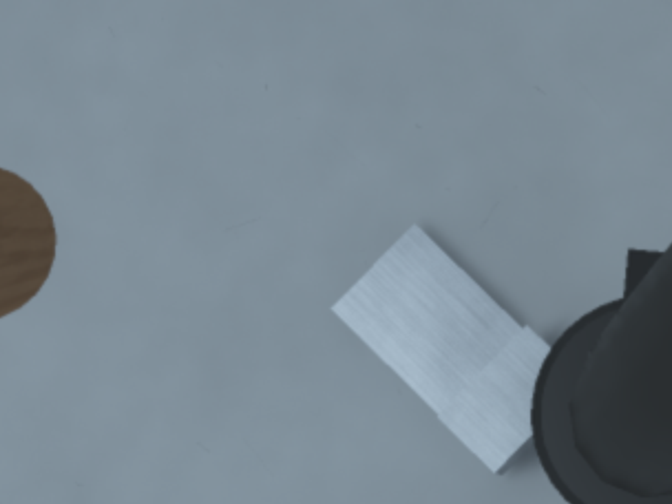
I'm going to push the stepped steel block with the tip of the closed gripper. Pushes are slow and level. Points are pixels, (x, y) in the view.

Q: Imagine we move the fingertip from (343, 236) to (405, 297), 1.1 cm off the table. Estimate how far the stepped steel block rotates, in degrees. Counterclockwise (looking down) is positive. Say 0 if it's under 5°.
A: 0
